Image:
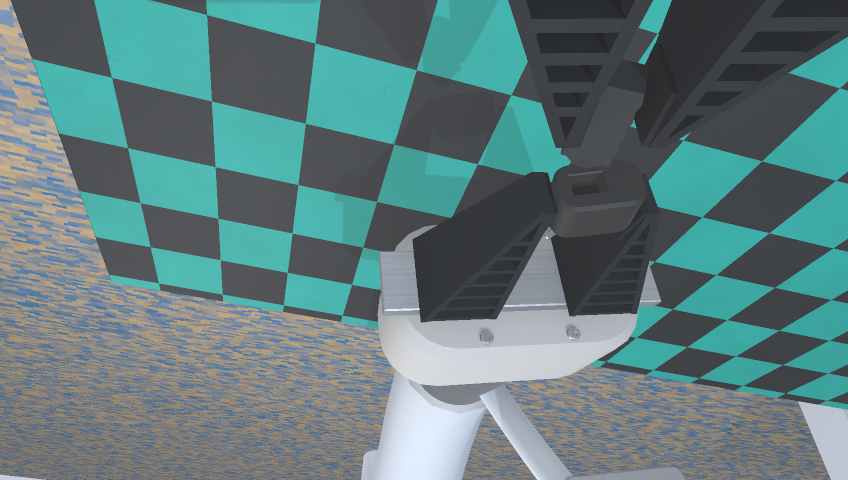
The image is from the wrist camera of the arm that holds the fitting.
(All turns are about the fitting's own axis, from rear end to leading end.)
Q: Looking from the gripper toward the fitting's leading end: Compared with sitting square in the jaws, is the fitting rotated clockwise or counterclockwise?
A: Clockwise
